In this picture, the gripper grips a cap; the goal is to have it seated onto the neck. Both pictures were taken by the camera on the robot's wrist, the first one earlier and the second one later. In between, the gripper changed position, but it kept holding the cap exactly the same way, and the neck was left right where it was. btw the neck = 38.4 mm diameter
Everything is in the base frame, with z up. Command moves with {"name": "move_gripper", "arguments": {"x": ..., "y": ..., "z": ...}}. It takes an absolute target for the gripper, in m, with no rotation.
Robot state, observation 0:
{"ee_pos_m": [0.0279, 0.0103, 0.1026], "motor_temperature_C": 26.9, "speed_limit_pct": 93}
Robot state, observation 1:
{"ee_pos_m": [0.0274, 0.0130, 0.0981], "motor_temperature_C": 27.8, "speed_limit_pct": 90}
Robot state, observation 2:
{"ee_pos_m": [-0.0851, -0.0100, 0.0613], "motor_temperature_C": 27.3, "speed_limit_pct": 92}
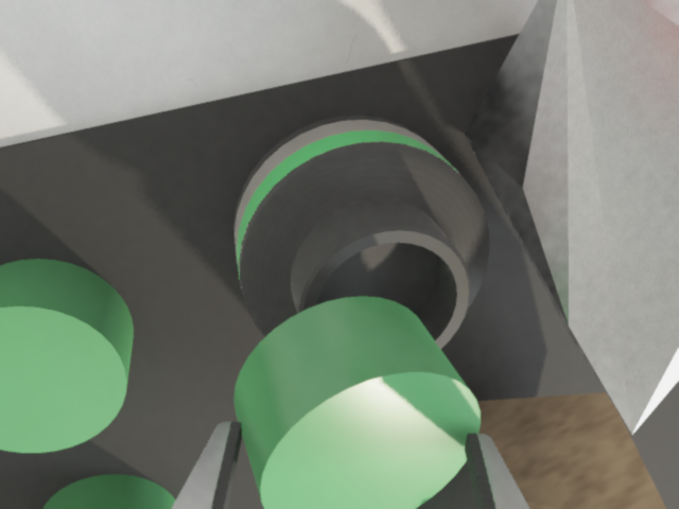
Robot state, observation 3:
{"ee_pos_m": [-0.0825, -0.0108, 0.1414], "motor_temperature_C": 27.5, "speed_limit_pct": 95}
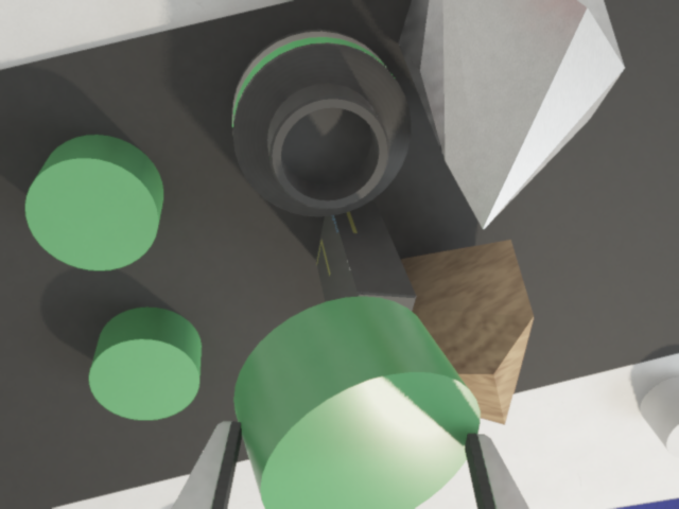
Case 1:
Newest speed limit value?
95%
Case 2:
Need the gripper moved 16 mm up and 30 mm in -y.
{"name": "move_gripper", "arguments": {"x": -0.0825, "y": -0.0408, "z": 0.1574}}
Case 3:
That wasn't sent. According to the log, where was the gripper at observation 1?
[0.0274, 0.0130, 0.0981]
